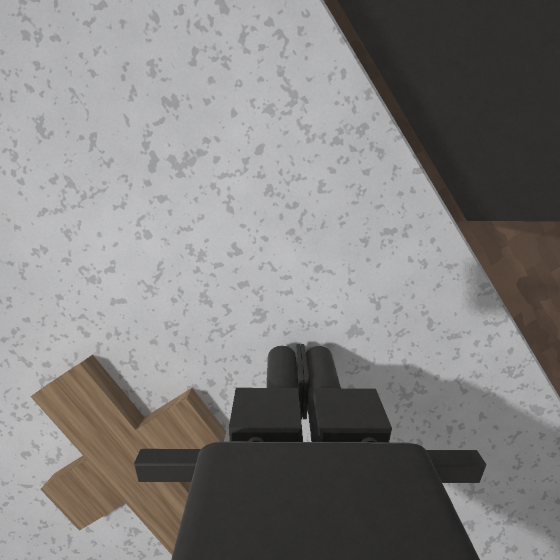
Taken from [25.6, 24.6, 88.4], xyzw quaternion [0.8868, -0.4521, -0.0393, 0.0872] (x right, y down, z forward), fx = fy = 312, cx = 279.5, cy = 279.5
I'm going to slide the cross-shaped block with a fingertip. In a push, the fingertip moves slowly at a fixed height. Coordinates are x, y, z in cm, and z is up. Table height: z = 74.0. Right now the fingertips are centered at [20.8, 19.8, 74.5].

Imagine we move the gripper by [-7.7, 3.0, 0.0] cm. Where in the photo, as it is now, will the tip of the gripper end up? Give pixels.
[159, 446]

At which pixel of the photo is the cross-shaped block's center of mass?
[135, 459]

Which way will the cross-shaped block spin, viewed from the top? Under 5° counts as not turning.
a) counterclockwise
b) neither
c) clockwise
b
